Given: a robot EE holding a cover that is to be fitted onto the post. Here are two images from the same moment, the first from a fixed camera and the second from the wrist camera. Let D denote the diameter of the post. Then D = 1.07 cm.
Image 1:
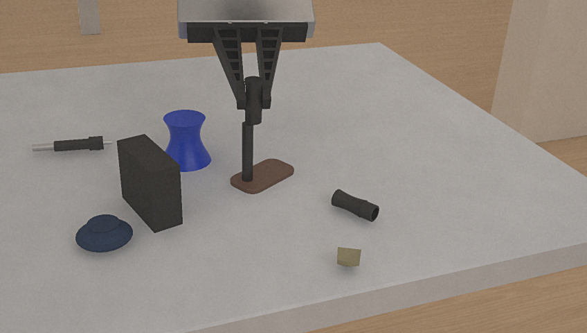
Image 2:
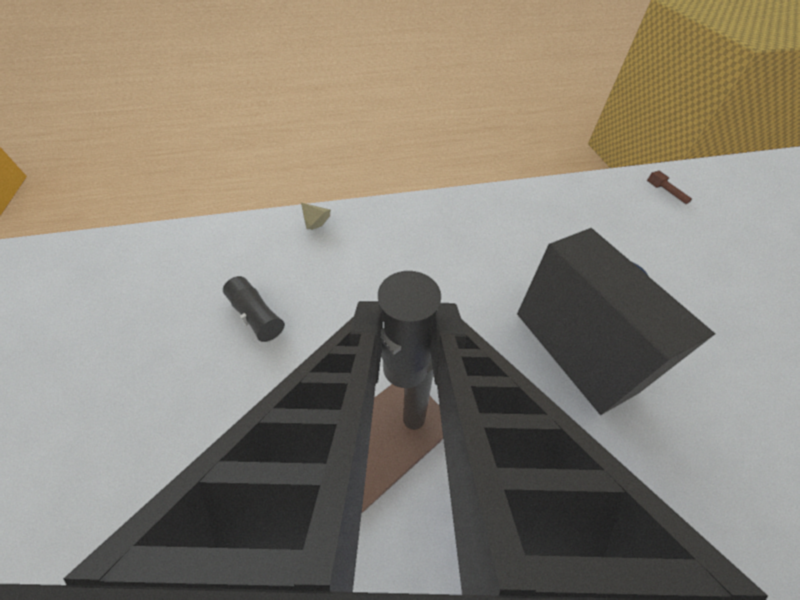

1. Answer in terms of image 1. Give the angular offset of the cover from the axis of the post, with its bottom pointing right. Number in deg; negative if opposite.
0
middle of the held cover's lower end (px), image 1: (253, 121)
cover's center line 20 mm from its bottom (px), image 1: (253, 101)
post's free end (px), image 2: (420, 359)
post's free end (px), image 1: (247, 123)
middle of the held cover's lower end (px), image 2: (405, 367)
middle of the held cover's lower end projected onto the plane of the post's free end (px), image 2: (405, 367)
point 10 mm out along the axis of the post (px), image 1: (247, 113)
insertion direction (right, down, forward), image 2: [-0.01, 0.60, 0.80]
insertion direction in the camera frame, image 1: [-0.04, 0.88, 0.48]
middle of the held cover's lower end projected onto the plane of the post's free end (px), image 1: (253, 121)

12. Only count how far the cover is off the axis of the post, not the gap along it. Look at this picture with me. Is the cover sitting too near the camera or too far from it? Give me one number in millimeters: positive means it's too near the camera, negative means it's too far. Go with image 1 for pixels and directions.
-4 mm
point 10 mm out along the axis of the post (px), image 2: (422, 345)
